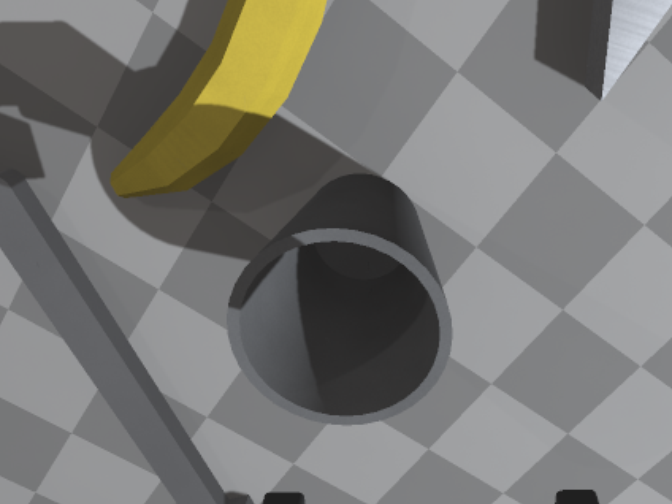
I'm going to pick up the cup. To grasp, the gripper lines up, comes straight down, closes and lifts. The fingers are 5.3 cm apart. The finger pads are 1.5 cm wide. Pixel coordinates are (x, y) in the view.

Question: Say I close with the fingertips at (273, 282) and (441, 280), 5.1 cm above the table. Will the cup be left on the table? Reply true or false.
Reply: true
